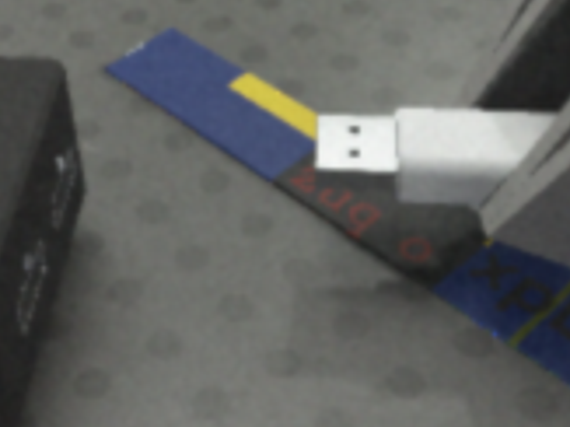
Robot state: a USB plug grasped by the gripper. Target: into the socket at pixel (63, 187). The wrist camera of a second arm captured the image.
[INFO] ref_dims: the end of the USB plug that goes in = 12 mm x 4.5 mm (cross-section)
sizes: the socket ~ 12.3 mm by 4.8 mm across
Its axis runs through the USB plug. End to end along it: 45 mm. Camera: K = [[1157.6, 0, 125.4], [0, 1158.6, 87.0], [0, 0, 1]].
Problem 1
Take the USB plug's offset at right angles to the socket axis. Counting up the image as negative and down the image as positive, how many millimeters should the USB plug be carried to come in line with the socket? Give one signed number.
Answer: +7.8 mm
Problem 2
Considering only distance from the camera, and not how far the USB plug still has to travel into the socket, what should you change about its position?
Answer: Move it closer to the camera
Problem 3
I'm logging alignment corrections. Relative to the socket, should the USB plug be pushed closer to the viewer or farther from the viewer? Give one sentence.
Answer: It should be pushed closer to the viewer.
